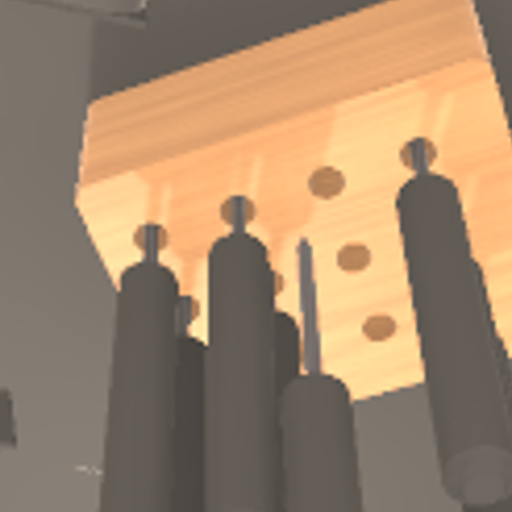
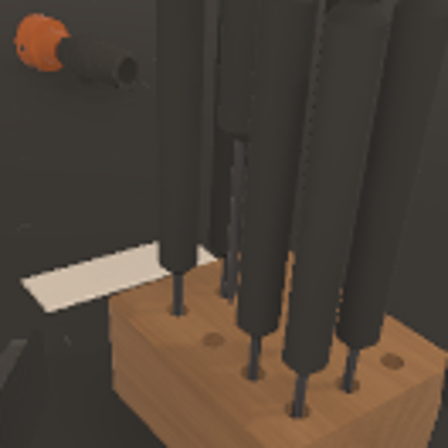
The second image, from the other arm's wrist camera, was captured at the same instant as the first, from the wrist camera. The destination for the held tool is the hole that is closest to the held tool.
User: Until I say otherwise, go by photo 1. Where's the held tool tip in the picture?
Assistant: x=303, y=236
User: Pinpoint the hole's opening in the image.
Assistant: x=326, y=183
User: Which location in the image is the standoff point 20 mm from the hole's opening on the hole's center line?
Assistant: x=335, y=264
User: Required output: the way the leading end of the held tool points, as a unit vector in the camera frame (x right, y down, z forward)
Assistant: [0.02, -0.64, 0.77]
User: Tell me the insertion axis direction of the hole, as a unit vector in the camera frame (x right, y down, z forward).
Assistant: [0.02, -0.64, 0.77]
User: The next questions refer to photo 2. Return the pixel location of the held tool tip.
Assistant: x=230, y=305
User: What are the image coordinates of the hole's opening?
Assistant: x=213, y=339
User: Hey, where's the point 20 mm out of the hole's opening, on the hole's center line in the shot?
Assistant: x=217, y=253
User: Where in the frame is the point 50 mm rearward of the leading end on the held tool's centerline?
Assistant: x=249, y=24
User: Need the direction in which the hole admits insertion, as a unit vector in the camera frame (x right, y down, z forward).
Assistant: [-0.06, 0.78, 0.63]
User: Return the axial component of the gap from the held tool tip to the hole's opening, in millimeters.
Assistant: 10.4 mm
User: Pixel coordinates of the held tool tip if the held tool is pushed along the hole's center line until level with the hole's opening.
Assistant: x=227, y=348
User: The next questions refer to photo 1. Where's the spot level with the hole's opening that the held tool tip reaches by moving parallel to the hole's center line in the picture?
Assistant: x=300, y=195
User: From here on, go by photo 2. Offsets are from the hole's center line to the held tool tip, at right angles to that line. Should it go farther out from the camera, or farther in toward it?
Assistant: Farther out from the camera, 2.7 mm.
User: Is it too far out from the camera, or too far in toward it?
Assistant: Too far in toward the camera, 2.7 mm.
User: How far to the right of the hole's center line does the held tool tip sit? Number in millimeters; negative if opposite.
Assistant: +3.0
